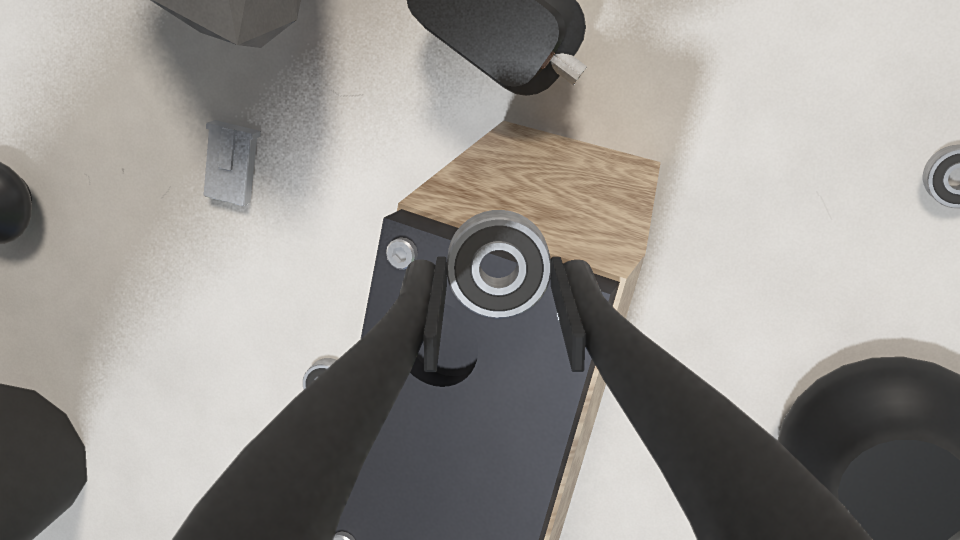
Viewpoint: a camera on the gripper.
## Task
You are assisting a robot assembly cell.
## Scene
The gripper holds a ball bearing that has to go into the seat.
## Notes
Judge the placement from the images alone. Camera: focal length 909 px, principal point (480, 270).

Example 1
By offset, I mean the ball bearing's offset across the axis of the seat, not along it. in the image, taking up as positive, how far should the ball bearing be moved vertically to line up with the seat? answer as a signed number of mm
-22.6 mm

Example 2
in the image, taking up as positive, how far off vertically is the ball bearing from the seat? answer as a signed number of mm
+22.6 mm

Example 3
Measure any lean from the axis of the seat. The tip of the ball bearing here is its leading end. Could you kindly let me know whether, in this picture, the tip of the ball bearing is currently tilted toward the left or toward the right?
The tip is tilted toward the left.

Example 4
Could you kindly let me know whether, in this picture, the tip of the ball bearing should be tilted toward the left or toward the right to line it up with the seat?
The tip should be tilted toward the right.

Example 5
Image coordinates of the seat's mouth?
(435, 344)

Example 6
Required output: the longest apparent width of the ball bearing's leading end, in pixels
102 px

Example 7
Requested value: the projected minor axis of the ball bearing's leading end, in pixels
97 px

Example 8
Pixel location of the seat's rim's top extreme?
(435, 301)

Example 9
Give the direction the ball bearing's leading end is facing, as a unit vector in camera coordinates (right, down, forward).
[0.00, -0.28, 0.96]

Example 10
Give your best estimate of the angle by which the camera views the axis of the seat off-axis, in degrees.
31.1 degrees

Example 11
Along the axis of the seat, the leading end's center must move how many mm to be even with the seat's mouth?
13.7 mm

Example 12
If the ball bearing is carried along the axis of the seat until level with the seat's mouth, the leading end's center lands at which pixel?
(523, 240)
